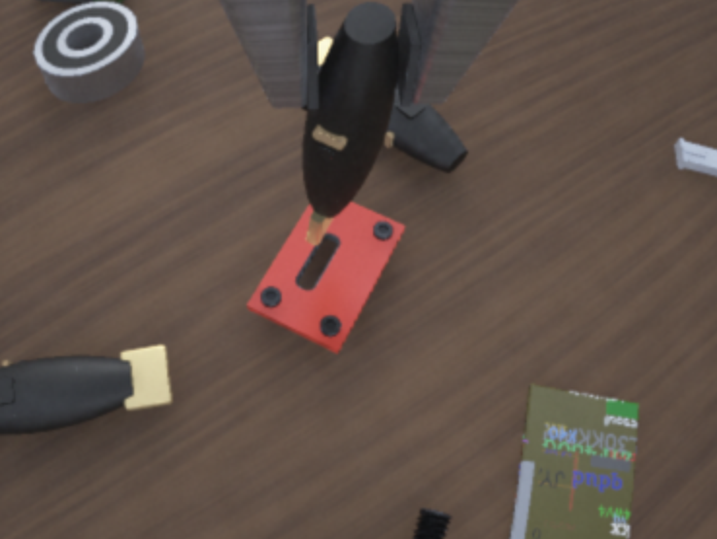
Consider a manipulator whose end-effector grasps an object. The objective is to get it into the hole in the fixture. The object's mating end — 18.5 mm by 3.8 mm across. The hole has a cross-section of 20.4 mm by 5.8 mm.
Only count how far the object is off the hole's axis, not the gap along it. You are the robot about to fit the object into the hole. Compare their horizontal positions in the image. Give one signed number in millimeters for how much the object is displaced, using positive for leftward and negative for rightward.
-1.8 mm
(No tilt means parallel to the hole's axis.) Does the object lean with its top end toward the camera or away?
toward
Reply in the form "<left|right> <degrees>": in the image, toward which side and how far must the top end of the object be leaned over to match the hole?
left 5
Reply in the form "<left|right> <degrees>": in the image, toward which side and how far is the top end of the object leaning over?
right 5
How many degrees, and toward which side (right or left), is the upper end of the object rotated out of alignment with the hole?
5° to the right
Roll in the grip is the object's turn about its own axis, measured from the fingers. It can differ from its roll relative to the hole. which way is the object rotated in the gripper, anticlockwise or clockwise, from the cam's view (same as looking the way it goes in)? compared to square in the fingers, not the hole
clockwise
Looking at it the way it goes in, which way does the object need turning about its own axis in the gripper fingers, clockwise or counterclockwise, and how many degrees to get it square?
29° counterclockwise
